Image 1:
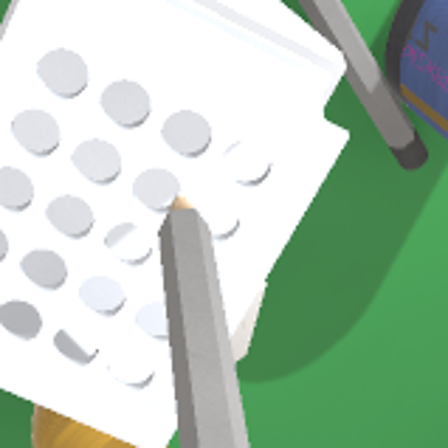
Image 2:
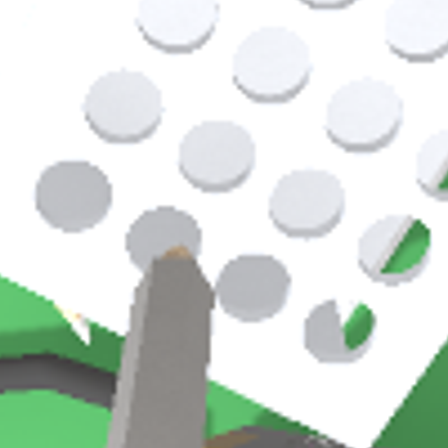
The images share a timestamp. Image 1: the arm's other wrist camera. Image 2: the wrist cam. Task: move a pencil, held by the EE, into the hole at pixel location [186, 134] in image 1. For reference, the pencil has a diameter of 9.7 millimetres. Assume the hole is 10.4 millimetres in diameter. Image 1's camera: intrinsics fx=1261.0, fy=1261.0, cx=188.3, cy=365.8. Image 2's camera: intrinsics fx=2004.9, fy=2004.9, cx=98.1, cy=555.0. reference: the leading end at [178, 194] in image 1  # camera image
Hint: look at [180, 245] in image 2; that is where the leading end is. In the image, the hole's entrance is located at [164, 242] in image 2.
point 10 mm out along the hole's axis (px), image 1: [185, 151]
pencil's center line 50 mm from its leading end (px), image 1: [197, 326]
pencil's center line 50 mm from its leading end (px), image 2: [158, 417]
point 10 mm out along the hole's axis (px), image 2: [166, 274]
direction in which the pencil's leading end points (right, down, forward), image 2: [0.08, -0.49, 0.87]
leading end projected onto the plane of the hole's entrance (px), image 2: [176, 195]
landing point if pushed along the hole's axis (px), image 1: [180, 166]

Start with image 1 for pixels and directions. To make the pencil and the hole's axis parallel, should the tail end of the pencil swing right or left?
left

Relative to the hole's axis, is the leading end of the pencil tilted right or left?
left

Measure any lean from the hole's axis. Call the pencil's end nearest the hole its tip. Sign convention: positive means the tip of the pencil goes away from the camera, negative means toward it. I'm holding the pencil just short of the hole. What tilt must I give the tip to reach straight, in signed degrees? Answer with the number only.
3

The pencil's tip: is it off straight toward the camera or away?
Toward, by 3°.

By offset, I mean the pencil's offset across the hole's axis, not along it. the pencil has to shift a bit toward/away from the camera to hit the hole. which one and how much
toward, 6.7 mm
